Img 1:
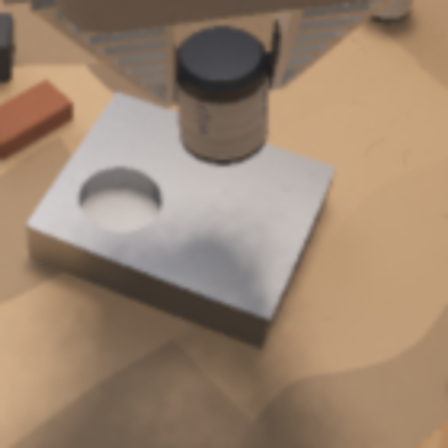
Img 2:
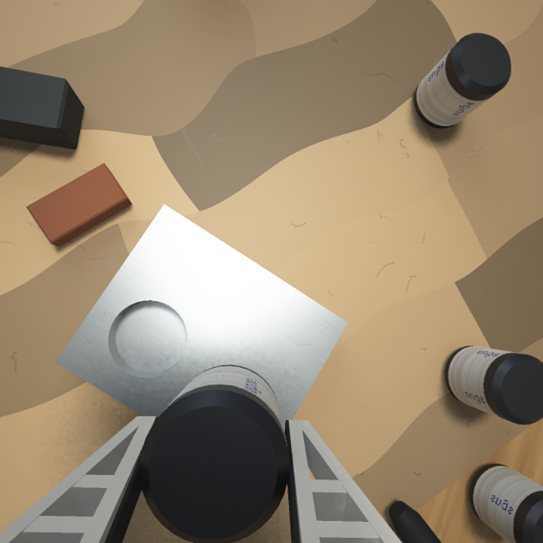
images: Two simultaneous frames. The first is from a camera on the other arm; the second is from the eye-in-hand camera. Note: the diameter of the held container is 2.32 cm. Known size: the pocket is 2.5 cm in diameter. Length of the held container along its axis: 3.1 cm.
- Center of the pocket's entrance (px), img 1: (120, 198)
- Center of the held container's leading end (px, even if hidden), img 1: (223, 137)
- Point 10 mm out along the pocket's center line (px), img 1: (120, 176)
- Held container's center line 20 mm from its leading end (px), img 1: (222, 83)
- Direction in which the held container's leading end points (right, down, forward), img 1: [0.08, 0.74, 0.67]
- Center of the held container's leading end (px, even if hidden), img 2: (229, 414)
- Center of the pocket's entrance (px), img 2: (148, 338)
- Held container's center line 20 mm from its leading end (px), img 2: (220, 446)
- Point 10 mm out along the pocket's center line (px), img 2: (142, 341)
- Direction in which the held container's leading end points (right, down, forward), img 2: [-0.03, 0.09, 1.00]
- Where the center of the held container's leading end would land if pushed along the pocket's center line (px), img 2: (224, 380)
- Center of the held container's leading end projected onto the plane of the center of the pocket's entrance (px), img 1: (211, 229)
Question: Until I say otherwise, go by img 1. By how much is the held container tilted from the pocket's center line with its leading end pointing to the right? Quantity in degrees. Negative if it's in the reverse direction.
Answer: 6.4
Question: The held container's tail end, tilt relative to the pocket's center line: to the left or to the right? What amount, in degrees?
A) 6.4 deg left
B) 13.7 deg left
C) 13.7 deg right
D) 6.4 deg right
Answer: A
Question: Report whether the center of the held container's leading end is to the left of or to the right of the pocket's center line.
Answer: Right
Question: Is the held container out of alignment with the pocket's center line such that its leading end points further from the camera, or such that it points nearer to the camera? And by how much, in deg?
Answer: 1.0 deg further
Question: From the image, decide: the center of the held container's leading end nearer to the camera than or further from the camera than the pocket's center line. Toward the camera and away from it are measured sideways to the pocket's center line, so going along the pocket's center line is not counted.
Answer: Nearer
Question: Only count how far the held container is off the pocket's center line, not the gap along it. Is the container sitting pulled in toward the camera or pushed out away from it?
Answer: Pulled in toward the camera, 8.6 mm.
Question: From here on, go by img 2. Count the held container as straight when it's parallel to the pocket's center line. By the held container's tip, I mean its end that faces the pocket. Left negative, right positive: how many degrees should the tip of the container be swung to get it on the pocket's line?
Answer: -6.5°
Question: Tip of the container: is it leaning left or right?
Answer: Right.
